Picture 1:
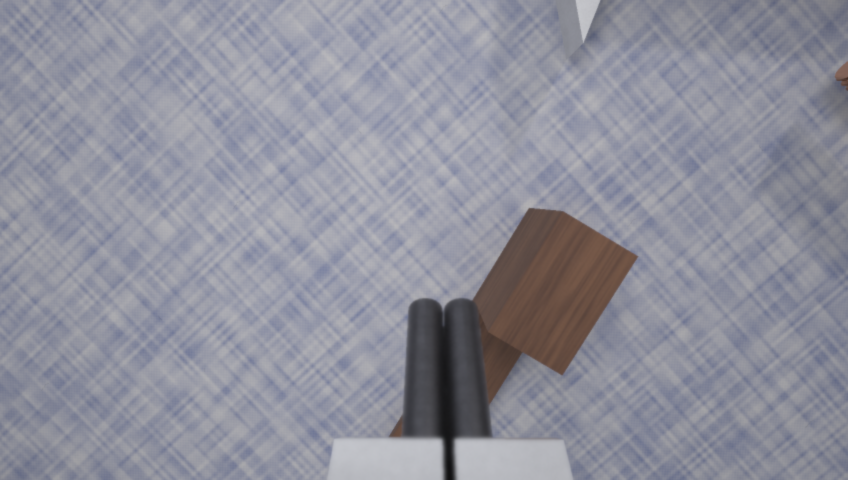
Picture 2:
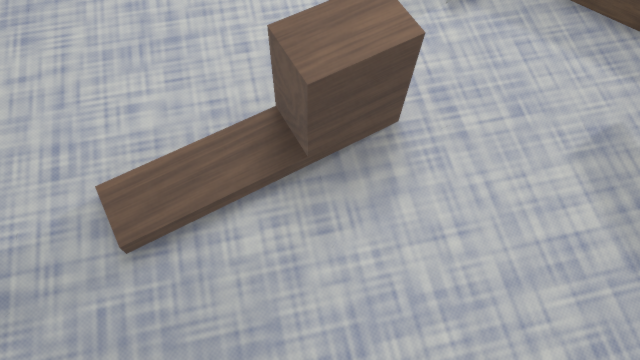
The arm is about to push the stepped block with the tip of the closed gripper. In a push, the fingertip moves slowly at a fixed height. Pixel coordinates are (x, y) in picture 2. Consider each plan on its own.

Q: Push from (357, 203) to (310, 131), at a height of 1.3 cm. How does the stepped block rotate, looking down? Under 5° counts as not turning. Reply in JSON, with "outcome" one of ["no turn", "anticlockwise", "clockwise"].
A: {"outcome": "clockwise"}

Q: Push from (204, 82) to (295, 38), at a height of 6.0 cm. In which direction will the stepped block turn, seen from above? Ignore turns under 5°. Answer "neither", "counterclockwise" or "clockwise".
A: clockwise

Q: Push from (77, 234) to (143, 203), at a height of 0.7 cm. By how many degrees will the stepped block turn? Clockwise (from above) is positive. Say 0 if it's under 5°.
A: 0
